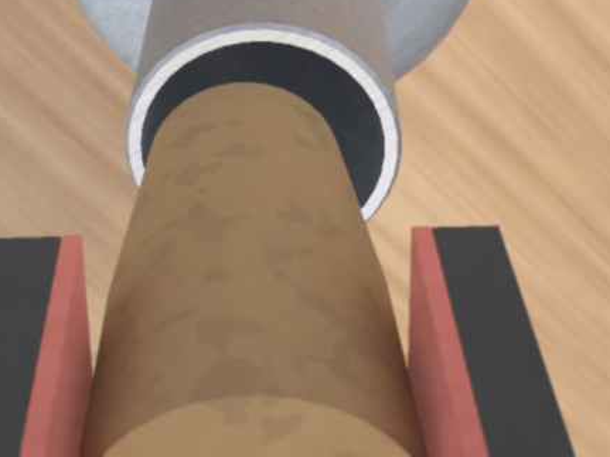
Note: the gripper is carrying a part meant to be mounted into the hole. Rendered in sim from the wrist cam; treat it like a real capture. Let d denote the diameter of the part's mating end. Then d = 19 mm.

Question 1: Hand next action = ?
Swing the part's tail end 3° to the left, pivoting on its tip. Move the part 1 mm to the right and 1 mm toward the viewer. Then push it straight in.
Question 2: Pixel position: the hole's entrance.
(262,149)
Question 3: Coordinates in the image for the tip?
(244,167)
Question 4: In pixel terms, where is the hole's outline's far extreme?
(257,250)
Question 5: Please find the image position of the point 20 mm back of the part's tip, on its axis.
(248,327)
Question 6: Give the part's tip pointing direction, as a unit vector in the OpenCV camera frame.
[0.00, -0.37, 0.93]
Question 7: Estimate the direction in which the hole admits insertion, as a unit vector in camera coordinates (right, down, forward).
[0.05, -0.40, 0.92]
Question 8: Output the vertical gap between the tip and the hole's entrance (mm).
2
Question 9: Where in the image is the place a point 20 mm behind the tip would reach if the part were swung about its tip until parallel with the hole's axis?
(234,333)
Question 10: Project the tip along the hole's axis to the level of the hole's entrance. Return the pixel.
(245,156)
